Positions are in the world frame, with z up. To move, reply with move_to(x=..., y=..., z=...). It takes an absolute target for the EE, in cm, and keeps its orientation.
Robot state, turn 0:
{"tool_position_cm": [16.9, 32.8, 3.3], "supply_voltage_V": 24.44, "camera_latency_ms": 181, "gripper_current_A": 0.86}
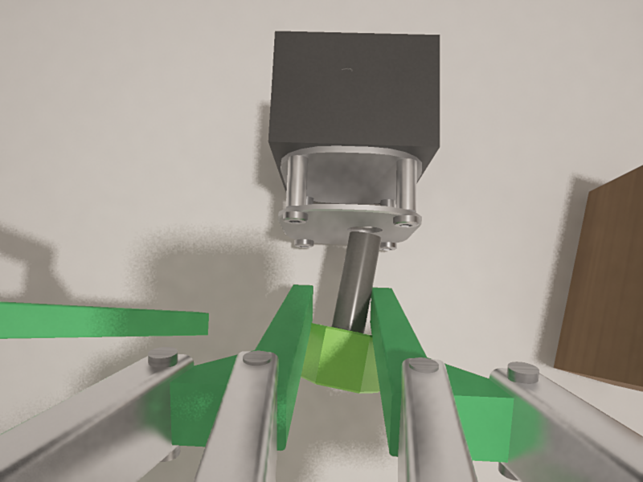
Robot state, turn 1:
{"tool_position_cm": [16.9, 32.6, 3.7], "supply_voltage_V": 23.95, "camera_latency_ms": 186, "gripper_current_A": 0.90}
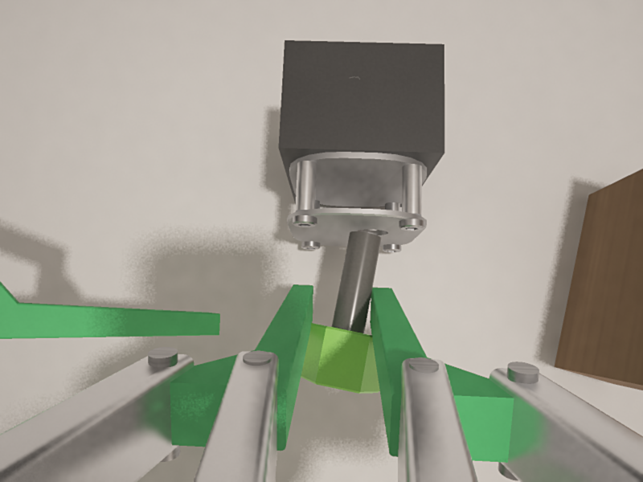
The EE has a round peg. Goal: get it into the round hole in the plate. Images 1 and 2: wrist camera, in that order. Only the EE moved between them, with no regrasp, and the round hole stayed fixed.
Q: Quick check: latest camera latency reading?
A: 186 ms
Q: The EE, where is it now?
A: [16.9, 32.6, 3.7]
